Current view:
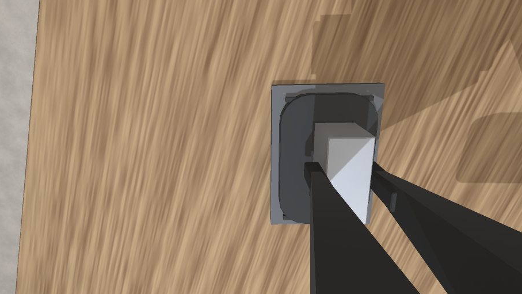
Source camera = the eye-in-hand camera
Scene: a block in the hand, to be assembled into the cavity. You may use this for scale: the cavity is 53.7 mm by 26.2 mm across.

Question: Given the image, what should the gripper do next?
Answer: It's lined up and straight, so guide it straight in.
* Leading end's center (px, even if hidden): (331, 161)
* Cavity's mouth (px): (330, 159)
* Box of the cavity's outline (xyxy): [309, 120, 353, 195]
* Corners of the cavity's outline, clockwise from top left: (312, 121), (353, 120), (347, 195), (309, 195)
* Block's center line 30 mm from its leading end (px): (346, 180)
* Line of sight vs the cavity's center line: 25°
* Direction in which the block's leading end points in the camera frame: [0.03, -0.27, 0.96]
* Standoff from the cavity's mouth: 2.4 mm
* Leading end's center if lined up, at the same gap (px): (331, 160)
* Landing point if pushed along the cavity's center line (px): (330, 159)
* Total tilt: 0°
